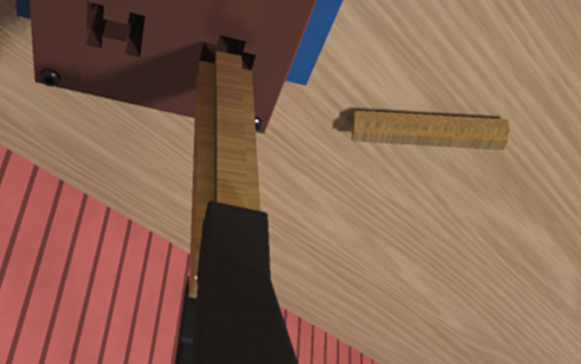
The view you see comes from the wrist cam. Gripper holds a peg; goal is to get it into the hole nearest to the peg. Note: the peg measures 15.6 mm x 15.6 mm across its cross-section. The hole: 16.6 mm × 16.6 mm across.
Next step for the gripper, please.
Swing the peg's back end 5.4 degrees left and 10.4 degrees away from the camera, pivoting on its tip. Move the peg 1.5 mm away from the camera. Then push it straight in.
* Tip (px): (223, 75)
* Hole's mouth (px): (227, 58)
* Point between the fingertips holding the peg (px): (224, 254)
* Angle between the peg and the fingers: 8.6 degrees
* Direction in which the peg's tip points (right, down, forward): [-0.05, -0.76, 0.65]
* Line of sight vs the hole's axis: 43.5 degrees
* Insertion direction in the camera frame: [0.07, -0.85, 0.52]
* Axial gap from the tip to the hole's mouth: 8.8 mm
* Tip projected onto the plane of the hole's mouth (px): (226, 54)
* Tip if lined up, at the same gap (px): (224, 78)
